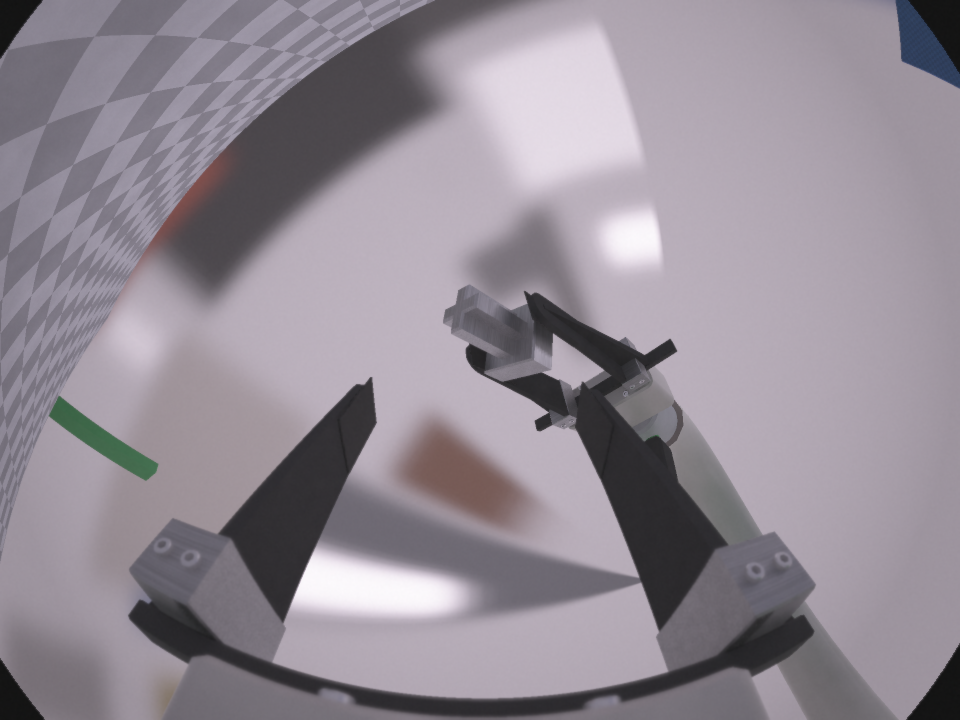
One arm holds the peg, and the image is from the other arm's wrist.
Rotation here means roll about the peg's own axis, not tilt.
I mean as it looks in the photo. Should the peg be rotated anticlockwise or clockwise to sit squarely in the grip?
Anticlockwise
